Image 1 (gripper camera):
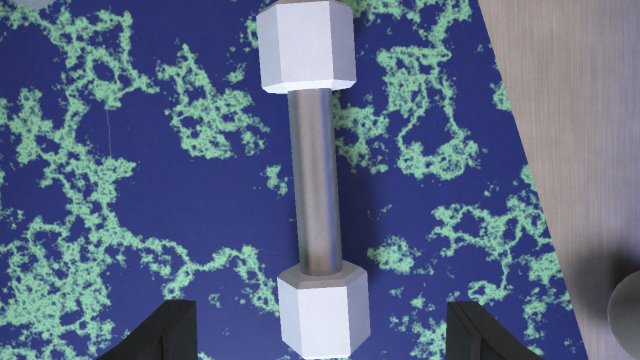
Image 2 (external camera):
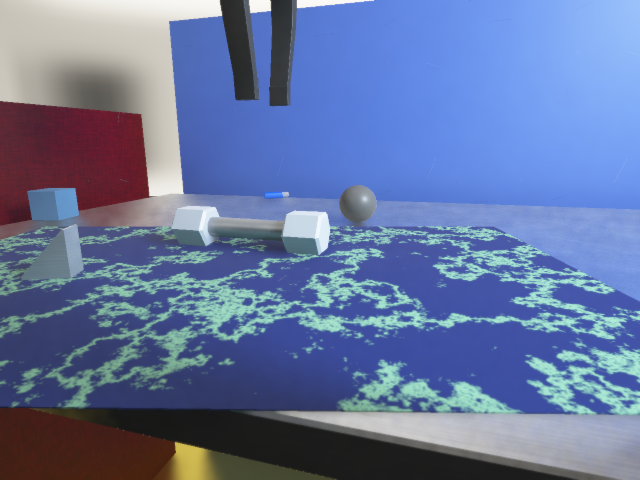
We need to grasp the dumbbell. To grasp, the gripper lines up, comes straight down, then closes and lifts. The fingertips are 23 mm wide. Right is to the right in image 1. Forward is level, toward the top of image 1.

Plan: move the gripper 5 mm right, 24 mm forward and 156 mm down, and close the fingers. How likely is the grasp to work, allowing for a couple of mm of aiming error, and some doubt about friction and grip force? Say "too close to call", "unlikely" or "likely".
likely

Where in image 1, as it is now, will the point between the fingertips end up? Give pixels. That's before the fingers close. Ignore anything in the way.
(329, 179)
